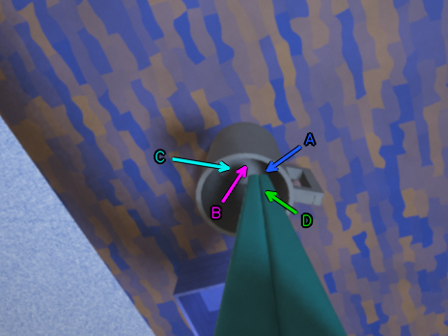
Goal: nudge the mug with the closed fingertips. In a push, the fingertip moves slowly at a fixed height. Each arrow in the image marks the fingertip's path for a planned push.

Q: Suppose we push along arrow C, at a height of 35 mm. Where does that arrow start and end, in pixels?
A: From (173, 159) to (227, 168)

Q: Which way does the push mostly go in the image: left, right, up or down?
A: right

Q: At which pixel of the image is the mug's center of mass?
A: (251, 170)

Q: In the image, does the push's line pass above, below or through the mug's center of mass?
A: Through it

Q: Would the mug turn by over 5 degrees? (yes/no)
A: no
